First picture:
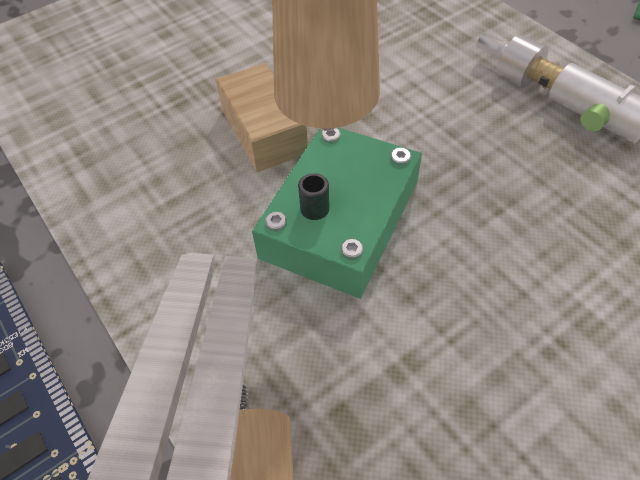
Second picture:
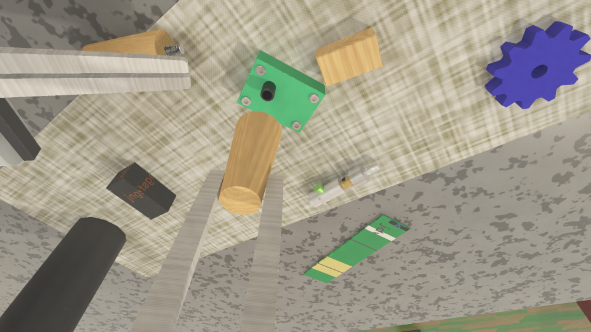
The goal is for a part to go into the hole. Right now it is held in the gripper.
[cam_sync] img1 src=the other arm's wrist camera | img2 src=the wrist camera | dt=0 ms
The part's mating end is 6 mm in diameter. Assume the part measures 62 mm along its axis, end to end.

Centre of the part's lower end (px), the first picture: [327, 123]
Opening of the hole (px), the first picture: [313, 183]
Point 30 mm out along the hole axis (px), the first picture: [308, 104]
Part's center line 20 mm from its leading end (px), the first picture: [325, 58]
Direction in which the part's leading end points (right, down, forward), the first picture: [0.04, 0.58, 0.82]
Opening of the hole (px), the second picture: [267, 95]
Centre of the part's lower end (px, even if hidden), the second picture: [261, 121]
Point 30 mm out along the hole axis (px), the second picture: [260, 120]
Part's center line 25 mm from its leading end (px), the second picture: [254, 147]
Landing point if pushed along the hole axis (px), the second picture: [266, 101]
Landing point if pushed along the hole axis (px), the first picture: [329, 184]
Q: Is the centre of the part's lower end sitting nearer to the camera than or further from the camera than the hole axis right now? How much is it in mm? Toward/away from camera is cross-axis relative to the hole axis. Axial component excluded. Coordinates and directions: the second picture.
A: 4.5 mm further
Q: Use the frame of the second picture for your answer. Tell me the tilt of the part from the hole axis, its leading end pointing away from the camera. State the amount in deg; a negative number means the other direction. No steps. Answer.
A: 0
